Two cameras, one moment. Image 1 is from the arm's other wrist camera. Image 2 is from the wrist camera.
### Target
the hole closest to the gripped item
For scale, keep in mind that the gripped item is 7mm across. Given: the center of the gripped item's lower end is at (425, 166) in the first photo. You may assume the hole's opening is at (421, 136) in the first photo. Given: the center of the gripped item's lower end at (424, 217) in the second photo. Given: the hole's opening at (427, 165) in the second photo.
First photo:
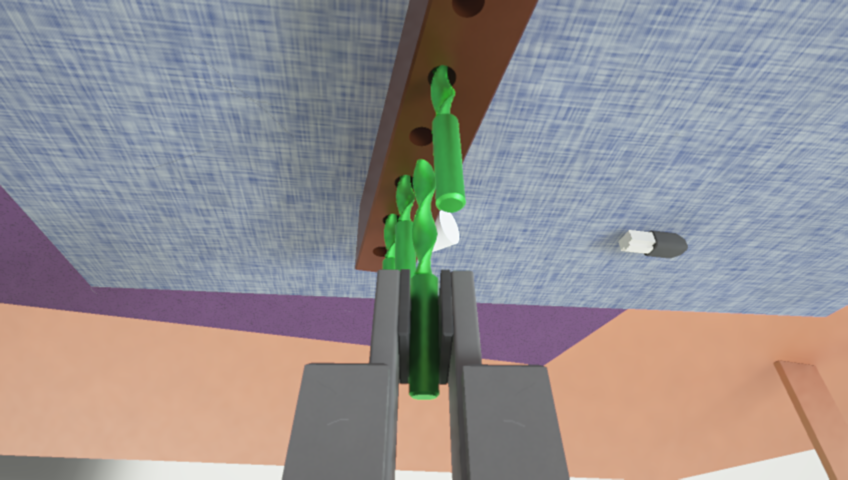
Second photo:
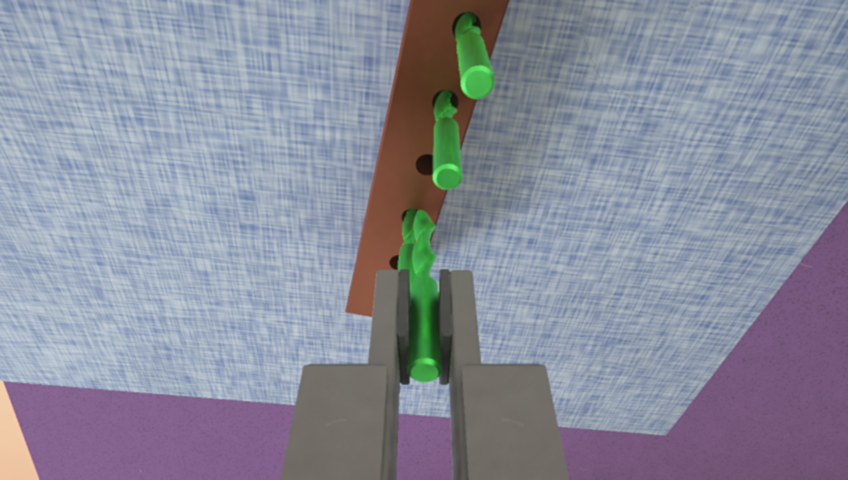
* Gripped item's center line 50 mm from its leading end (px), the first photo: (424, 330)
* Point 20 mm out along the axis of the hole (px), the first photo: (422, 180)
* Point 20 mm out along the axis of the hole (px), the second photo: (426, 194)
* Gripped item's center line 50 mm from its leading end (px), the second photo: (424, 321)
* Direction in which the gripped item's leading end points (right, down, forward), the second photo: [0.00, -0.52, 0.86]
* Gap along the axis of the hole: 22 mm
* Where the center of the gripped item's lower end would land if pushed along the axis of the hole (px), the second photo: (425, 184)
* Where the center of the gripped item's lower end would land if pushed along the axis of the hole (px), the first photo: (423, 118)
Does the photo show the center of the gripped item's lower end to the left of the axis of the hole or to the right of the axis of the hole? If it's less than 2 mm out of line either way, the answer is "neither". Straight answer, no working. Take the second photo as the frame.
neither
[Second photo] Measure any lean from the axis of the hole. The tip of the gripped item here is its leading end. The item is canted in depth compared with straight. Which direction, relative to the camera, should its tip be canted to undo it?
Toward the camera
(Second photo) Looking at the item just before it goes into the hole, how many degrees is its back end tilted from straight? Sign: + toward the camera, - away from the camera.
+5.7°
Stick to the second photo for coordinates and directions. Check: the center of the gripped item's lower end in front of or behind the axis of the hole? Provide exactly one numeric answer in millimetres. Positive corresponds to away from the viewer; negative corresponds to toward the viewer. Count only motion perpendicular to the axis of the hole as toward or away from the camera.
8
